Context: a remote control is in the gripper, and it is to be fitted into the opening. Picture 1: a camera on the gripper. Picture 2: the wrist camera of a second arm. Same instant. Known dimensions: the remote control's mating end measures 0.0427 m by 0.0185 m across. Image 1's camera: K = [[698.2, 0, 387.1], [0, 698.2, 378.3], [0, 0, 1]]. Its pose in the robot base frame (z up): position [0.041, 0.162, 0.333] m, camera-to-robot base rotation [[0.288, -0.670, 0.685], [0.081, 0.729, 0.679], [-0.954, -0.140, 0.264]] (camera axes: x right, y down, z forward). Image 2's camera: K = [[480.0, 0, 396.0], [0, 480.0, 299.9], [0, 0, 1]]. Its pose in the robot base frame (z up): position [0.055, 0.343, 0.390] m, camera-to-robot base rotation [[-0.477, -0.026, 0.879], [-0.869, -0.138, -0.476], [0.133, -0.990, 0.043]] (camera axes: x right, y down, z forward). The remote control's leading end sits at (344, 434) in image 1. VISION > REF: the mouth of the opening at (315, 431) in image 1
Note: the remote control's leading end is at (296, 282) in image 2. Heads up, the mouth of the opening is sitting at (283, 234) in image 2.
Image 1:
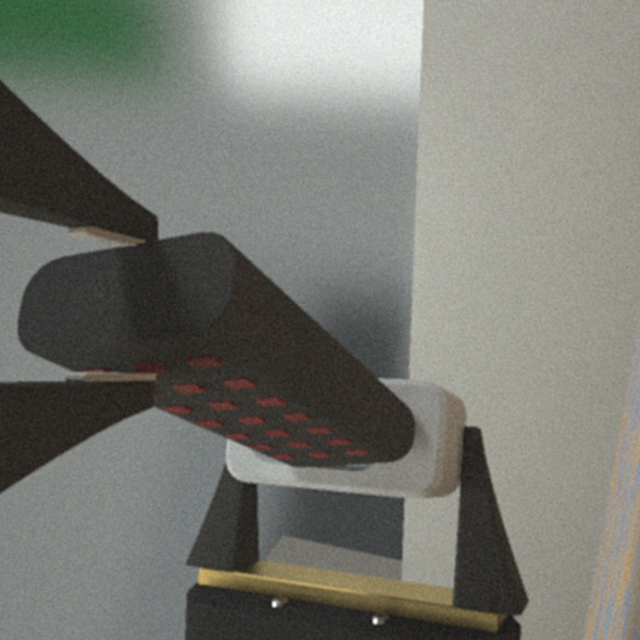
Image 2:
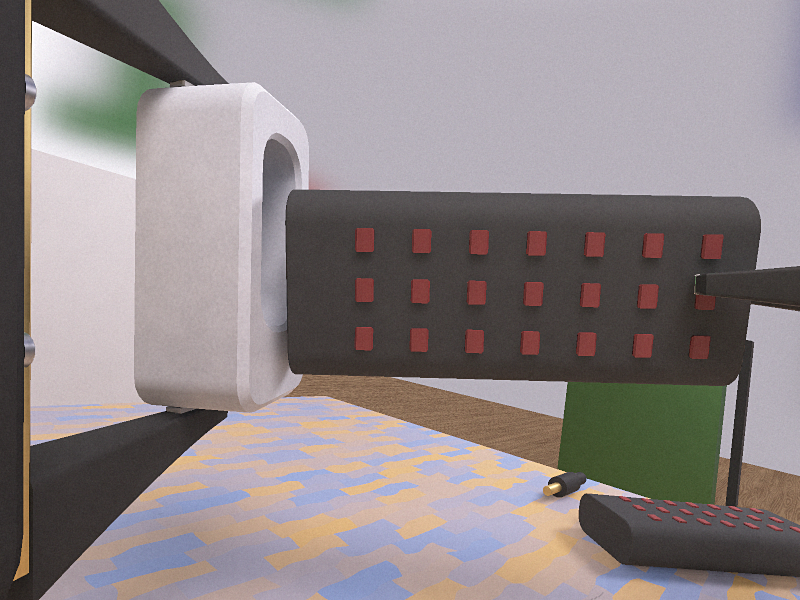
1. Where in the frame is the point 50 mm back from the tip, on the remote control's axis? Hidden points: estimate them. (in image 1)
(262, 382)
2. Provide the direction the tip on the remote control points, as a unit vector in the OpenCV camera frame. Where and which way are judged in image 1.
[0.32, 0.30, 0.90]
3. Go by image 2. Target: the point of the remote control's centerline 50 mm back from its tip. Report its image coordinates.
(510, 287)
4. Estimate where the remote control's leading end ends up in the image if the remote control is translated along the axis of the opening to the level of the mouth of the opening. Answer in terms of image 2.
(281, 282)
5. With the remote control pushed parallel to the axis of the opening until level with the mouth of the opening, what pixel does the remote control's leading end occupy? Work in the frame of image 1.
(349, 435)
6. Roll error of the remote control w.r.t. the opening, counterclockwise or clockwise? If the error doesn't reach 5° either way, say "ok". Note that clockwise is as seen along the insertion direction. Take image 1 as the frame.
counterclockwise
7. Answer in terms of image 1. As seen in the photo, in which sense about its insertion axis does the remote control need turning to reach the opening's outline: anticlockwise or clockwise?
clockwise
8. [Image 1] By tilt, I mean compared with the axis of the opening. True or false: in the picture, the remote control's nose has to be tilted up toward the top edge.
True
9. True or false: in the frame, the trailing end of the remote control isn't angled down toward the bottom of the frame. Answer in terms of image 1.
True
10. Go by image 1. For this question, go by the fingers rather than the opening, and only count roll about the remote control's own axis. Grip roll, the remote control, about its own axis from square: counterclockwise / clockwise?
counterclockwise
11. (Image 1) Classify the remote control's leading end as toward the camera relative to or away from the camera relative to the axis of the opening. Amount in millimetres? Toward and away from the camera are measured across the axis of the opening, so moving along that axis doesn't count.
toward, 11 mm
